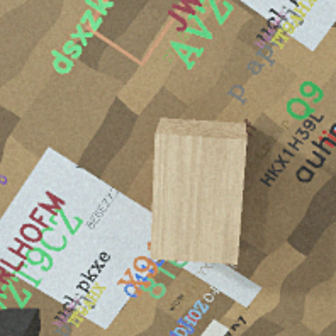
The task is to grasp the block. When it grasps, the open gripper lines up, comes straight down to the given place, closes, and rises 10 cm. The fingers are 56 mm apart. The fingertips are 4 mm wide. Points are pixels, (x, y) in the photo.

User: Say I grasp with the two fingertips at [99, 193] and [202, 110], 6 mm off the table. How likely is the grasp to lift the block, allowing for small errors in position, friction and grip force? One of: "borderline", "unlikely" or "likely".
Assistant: unlikely
